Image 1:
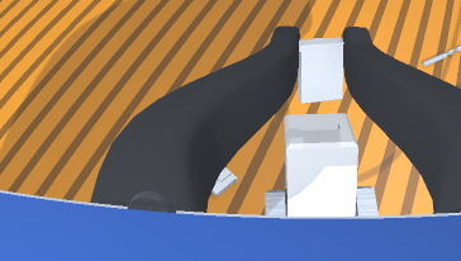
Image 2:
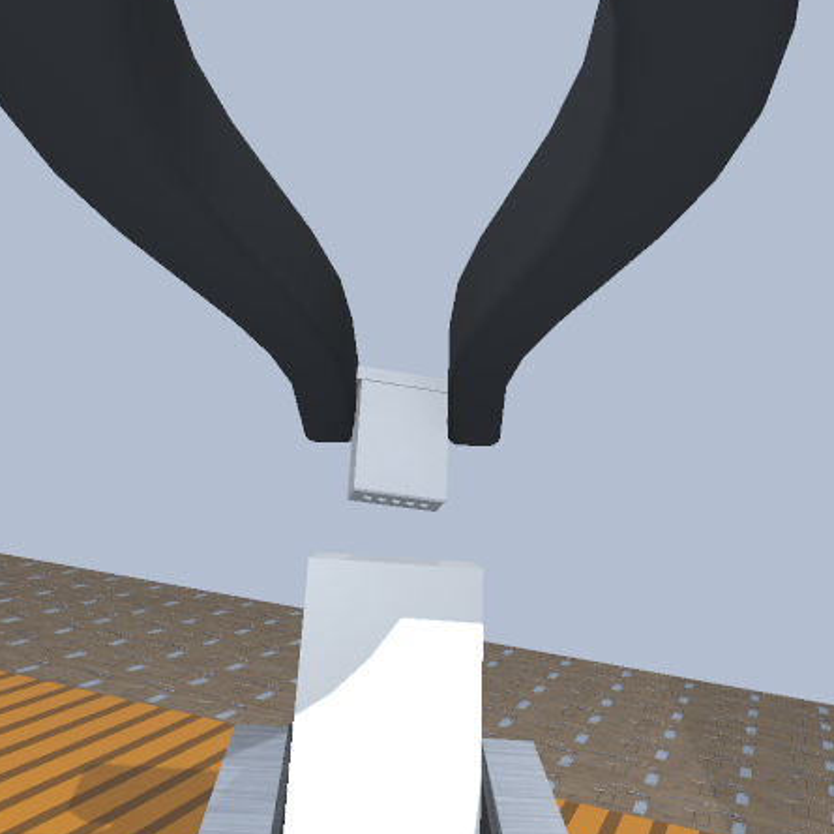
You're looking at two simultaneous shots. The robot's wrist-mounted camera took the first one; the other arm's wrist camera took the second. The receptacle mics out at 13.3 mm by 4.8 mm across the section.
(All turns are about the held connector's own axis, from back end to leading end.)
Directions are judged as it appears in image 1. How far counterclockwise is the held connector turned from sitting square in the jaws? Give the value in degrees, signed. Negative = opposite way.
+16
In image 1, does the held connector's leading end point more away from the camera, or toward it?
Away
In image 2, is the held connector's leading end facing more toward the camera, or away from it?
Toward
